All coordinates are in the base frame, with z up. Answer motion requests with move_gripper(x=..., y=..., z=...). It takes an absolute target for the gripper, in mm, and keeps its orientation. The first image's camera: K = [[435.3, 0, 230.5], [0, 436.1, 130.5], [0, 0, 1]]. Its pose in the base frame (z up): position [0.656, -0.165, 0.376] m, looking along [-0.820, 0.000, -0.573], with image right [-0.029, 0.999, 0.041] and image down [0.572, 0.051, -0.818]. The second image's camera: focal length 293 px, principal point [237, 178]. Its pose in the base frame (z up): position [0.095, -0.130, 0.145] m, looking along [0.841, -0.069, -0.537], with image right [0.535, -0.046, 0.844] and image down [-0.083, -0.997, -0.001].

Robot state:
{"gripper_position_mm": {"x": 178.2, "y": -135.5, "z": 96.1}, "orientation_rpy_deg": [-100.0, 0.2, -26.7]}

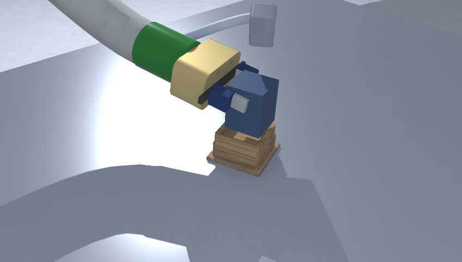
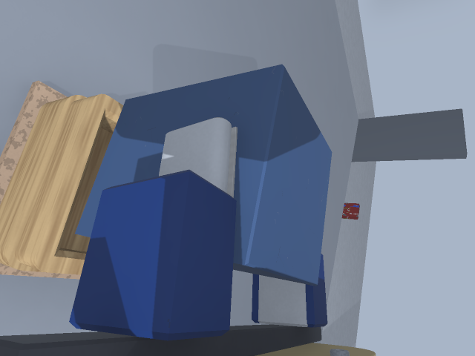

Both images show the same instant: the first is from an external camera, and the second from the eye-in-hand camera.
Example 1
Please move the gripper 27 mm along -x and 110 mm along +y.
move_gripper(x=151.2, y=-25.5, z=96.1)

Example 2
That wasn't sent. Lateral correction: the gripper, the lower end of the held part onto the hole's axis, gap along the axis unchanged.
move_gripper(x=178.3, y=-140.4, z=96.1)
